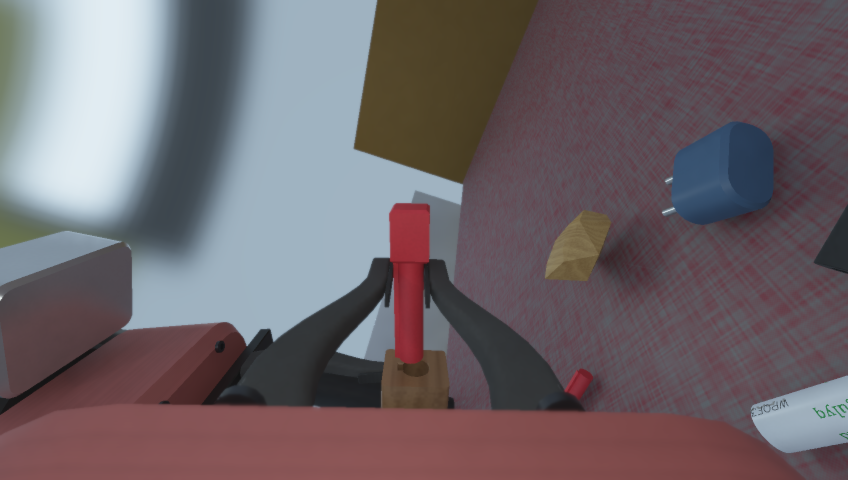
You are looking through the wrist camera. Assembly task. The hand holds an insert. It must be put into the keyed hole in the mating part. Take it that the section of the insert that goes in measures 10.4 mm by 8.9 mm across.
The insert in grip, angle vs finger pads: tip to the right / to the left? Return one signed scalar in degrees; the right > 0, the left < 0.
2
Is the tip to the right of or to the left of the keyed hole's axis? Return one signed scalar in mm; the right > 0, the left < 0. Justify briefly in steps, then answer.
Tip at [411, 356], keyed hole at [415, 366]
Gap along the axis ≈ 4.8 mm
Pushed straight in, it lands at [410, 366]
Its miss has a component of 4.8 px to the left
Scale that way ≈ 2.65 px/mm
Offset = 4.8 / 2.65 = 1.8 mm
Final answer: -1.8
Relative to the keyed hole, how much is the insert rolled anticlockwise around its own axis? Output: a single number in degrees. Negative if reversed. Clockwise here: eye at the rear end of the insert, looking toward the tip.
-3
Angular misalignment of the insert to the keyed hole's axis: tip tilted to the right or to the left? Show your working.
Tip at [411, 356]
50 mm back along its center line: [410, 226]
If it were straight, that would be at [416, 226]
The difference has a component of 6.2 px to the left
At about 3.03 px/mm, that's 6.2 / 3.03 = 2.0 mm
Its rear end leans asin(2.0 / 50) = 2° that way, so its tip points to the right
Final answer: Right
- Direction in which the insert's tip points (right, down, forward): [-0.01, 0.95, 0.30]
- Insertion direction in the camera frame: [-0.05, 0.95, 0.30]
